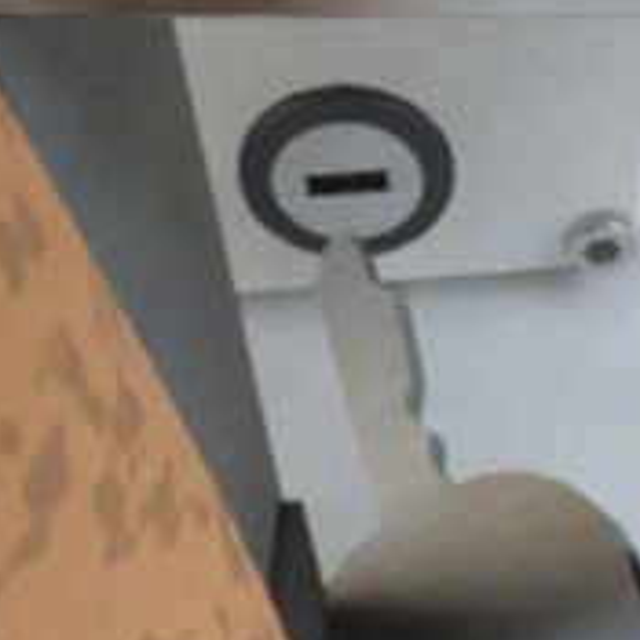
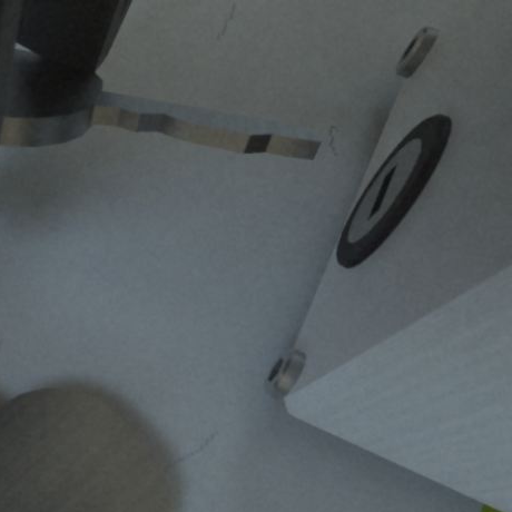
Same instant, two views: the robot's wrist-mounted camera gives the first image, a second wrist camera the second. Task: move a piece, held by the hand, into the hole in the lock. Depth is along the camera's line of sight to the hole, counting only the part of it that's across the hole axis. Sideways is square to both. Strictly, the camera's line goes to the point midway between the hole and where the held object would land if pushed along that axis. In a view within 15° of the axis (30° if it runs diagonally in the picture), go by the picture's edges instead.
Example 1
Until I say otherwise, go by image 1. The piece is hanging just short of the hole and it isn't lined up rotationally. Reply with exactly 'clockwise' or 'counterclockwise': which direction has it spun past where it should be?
counterclockwise
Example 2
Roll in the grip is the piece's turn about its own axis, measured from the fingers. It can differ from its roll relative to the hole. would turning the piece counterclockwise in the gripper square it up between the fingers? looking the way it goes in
no
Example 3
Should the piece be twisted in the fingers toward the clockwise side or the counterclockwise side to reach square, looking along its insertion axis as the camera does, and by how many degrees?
the clockwise side, 29.2 degrees
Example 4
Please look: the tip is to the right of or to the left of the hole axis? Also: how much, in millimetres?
0 mm
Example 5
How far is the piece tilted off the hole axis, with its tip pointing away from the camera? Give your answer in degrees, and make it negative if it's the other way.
-2.7
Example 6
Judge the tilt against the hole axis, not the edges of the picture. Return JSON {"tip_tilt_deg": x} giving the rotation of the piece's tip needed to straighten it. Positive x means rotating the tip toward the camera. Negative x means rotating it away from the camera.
{"tip_tilt_deg": -2.7}
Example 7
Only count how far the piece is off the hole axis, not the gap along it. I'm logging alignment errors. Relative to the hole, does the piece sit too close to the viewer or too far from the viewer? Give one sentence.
It sits too close to the viewer.
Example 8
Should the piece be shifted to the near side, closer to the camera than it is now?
No
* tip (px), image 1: (346, 243)
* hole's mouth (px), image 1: (347, 183)
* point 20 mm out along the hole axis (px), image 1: (357, 361)
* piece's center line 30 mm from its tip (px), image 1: (438, 550)
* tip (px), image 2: (316, 147)
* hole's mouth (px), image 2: (382, 192)
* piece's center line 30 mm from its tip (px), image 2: (71, 103)
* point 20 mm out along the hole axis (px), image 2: (225, 131)
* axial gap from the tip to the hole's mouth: 10 mm
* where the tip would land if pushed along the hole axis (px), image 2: (396, 178)
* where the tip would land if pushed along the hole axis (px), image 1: (341, 160)
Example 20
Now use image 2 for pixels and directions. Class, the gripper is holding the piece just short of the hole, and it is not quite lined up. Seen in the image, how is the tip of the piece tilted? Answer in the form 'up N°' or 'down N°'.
up 10.0°
